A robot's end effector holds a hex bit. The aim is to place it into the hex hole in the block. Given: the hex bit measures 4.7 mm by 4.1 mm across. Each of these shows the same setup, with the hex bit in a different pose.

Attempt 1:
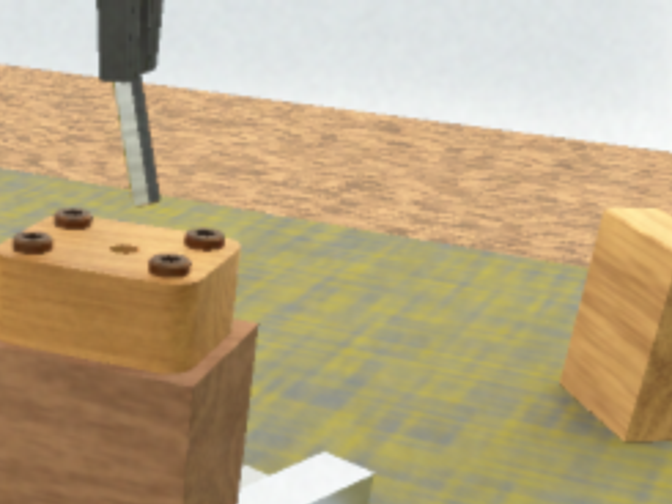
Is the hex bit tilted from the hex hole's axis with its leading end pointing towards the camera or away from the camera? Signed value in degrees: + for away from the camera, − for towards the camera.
-6
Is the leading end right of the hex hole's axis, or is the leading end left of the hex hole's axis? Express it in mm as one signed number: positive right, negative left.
+3.0
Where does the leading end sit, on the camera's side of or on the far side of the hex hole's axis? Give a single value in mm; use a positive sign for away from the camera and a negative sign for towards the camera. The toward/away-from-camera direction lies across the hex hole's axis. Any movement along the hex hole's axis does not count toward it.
-1.0
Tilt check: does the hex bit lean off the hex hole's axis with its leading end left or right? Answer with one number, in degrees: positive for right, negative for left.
+13
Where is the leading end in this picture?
[146, 203]
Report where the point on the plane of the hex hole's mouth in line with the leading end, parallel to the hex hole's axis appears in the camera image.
[143, 252]

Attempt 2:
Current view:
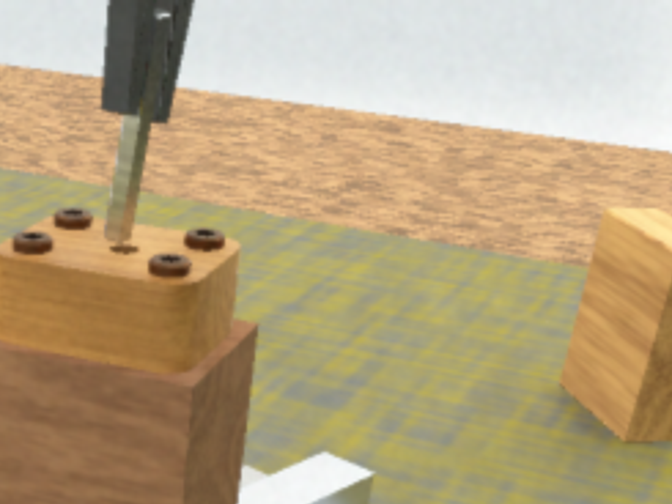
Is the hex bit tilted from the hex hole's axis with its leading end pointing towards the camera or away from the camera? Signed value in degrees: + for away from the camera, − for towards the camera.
+4
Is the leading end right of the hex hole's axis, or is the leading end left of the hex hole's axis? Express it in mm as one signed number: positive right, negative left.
-1.3
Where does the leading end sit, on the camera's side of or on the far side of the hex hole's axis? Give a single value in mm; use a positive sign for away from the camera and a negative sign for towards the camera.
+2.5
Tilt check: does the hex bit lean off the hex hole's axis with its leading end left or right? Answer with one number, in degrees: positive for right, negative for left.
-7
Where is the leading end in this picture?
[116, 237]
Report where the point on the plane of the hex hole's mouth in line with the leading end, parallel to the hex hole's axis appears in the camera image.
[116, 244]

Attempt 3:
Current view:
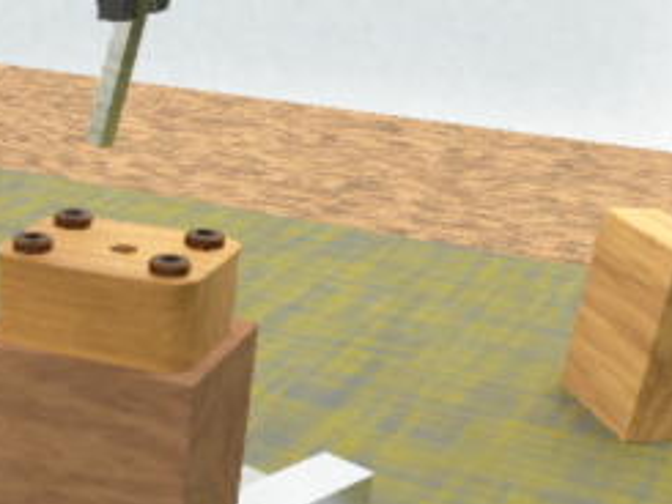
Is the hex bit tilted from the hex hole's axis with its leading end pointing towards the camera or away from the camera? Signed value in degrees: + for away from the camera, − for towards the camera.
+6
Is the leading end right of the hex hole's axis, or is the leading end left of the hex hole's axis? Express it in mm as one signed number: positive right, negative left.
-4.7
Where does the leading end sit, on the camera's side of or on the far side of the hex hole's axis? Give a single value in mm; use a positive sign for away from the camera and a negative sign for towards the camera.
-1.5
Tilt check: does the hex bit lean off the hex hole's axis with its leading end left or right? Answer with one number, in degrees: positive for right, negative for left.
-13
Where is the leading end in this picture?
[98, 142]
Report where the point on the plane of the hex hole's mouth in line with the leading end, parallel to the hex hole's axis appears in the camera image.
[94, 251]

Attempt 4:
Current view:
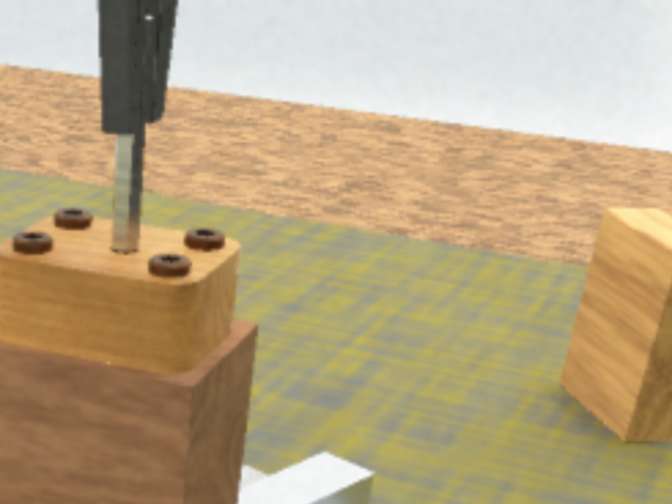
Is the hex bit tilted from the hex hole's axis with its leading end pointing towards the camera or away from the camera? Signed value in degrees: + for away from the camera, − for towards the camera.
0
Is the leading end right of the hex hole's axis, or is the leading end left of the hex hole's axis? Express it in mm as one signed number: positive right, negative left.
0.0
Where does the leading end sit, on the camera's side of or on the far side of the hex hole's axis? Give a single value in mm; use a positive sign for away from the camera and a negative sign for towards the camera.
0.0
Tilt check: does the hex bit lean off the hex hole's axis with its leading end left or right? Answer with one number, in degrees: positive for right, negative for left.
0
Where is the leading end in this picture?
[124, 248]
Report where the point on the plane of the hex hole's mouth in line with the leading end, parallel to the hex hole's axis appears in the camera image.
[124, 249]

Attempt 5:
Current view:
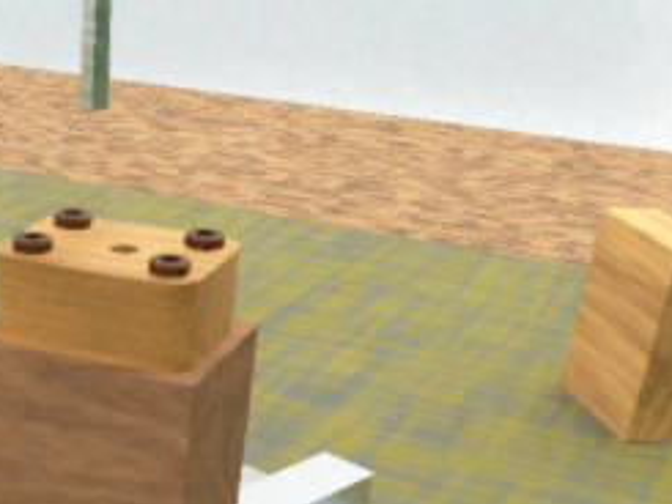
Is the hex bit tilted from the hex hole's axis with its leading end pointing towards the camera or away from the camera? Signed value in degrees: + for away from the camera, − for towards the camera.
0
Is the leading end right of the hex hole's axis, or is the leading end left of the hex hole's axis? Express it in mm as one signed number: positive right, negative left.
-5.6
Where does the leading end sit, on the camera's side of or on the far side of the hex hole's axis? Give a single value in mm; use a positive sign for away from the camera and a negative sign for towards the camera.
+1.4
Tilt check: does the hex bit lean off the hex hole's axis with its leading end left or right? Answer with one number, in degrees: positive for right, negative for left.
0
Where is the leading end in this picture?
[94, 108]
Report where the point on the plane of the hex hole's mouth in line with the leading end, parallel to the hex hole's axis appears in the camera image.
[88, 245]

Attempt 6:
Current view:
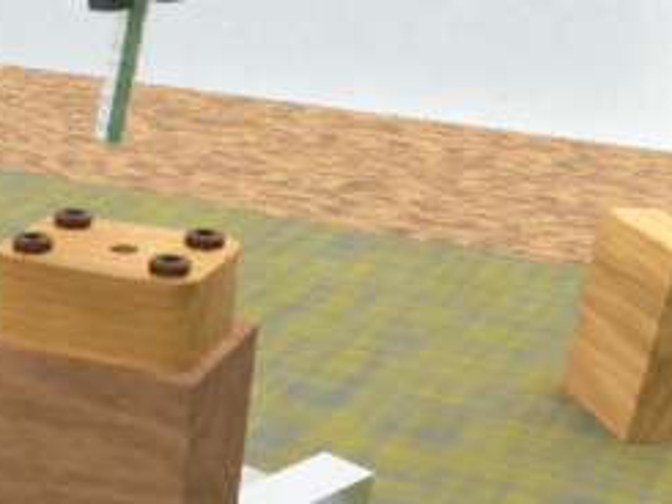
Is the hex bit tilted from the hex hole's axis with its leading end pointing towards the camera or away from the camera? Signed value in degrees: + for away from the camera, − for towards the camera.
-4
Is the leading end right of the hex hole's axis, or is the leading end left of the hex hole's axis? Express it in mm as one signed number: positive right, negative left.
-3.3
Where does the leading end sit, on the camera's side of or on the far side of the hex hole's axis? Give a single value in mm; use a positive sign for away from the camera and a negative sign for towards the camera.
-2.1
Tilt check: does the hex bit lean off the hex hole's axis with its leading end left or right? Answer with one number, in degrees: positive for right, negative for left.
-8
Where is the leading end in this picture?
[108, 141]
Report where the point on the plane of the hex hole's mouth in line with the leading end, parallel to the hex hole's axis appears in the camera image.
[103, 252]

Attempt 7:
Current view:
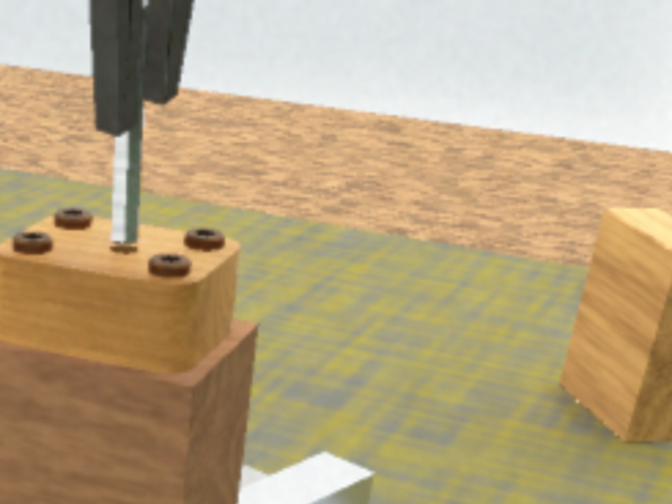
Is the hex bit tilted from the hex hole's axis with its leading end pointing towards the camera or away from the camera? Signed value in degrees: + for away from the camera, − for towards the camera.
-14
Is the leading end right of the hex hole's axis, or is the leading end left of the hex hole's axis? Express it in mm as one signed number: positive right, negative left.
0.0
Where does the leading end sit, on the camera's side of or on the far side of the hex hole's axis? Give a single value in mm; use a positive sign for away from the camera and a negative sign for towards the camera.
0.0
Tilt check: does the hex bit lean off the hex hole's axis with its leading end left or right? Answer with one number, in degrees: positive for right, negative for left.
+1
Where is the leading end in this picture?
[124, 243]
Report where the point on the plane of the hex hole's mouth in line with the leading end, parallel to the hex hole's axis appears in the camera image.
[124, 249]
